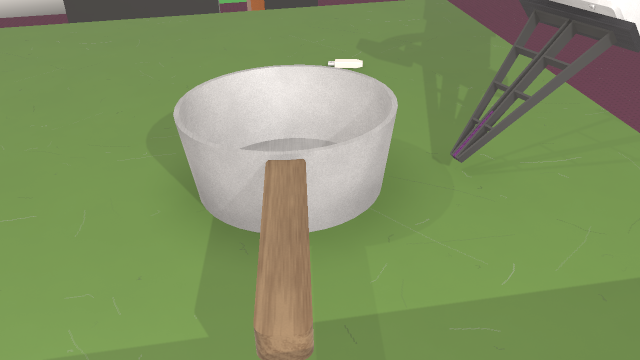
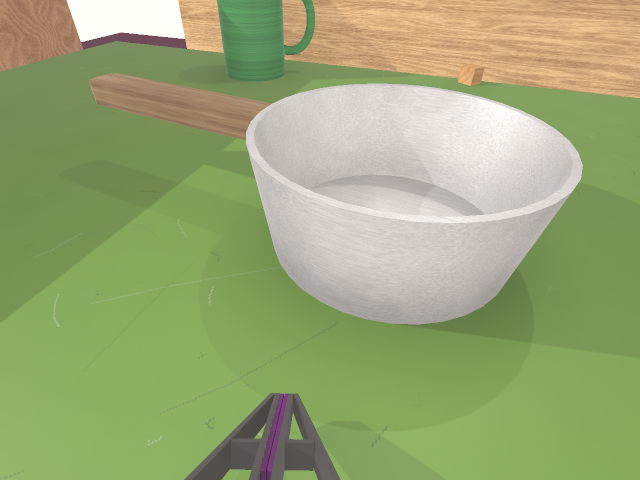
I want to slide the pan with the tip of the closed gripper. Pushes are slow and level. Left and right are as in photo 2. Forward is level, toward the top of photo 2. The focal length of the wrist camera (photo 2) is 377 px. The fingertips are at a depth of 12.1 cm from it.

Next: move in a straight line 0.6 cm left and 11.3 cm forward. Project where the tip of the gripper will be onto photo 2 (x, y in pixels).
[289, 206]

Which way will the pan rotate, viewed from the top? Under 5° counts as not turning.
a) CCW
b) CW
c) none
b
